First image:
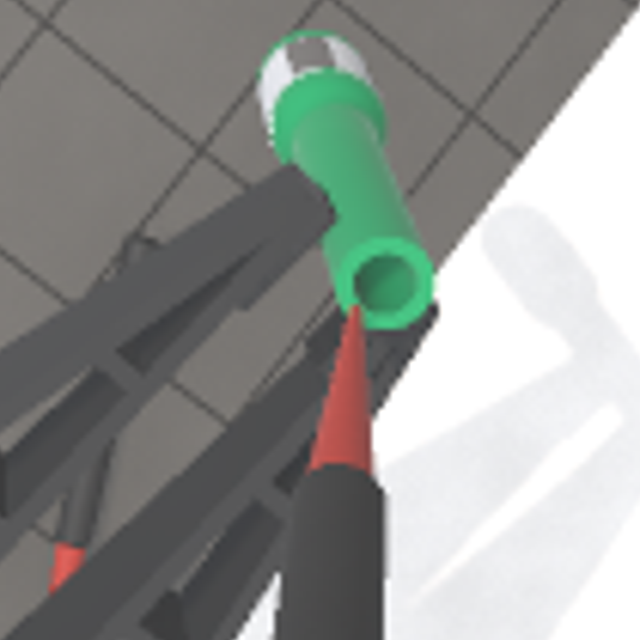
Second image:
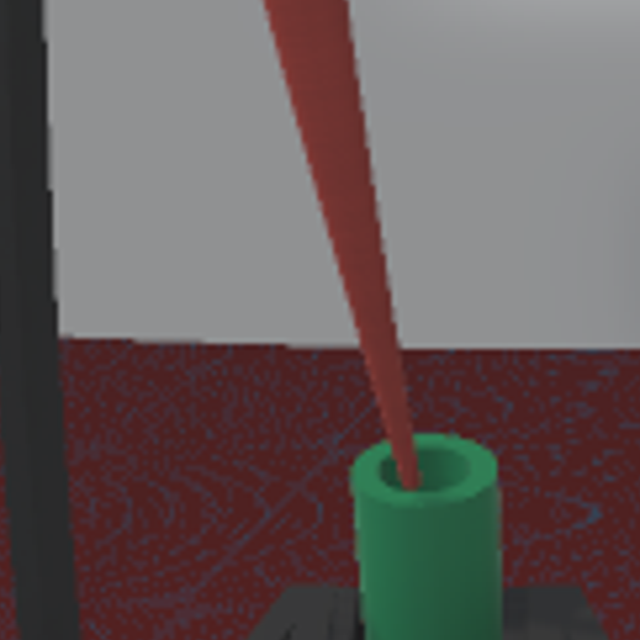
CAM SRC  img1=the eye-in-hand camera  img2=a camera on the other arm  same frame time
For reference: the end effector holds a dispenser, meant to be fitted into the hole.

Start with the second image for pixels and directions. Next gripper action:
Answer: Swing the dispenser's back end 8° right and 4° to the far side, pivoting on its leading end. Shift the dispenser 0.9 mm right and 4.0 mm to the far side. Then push it straight in.
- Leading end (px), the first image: [355, 310]
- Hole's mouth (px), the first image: [385, 284]
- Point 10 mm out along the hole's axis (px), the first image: [398, 319]
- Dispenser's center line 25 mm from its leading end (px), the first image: [347, 400]
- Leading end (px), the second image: [412, 484]
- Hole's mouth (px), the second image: [424, 469]
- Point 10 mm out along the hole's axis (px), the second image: [417, 346]
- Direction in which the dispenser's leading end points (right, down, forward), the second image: [0.14, 0.94, 0.31]
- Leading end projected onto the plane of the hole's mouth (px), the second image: [412, 497]
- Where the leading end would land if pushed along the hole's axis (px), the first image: [354, 306]
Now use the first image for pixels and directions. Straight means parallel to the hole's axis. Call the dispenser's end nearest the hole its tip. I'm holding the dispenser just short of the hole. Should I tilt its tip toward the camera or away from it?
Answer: Toward the camera.
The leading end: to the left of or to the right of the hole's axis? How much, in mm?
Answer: 3.9 mm left
